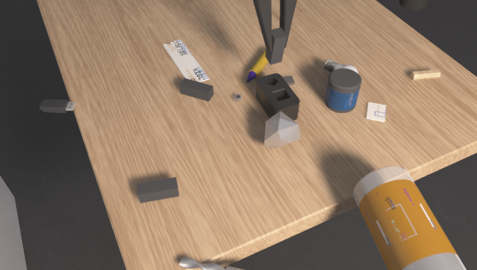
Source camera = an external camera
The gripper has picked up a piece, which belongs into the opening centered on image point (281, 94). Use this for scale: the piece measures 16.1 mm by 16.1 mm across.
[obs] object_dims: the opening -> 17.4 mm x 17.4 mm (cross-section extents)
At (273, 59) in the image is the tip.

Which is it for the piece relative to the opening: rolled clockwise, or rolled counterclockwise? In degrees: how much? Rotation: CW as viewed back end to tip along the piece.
Unclear from this view: somewhere between 7° clockwise and 22° counterclockwise. A closer look or another angle would help.
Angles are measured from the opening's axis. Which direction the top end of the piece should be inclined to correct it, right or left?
It should be inclined to the left.
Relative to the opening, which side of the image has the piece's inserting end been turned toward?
Left
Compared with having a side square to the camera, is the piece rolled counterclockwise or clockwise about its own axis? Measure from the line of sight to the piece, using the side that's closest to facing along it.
Counterclockwise
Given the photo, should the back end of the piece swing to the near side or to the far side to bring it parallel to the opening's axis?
Far side
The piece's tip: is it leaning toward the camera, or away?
away
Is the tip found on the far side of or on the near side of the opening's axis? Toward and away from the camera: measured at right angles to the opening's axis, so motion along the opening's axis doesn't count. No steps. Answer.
Far side
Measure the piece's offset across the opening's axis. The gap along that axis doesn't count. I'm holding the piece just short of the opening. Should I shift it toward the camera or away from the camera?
I should shift it toward the camera.
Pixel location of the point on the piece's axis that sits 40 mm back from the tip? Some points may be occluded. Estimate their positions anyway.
(277, 35)
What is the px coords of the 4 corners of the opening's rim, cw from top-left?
(272, 92), (284, 88), (290, 97), (278, 100)
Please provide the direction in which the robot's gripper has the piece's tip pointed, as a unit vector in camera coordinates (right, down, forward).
[-0.06, 0.57, 0.82]
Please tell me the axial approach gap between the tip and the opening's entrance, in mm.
37.3 mm
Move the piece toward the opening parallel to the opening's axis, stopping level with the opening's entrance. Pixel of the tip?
(272, 81)
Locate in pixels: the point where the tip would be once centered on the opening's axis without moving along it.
(283, 72)
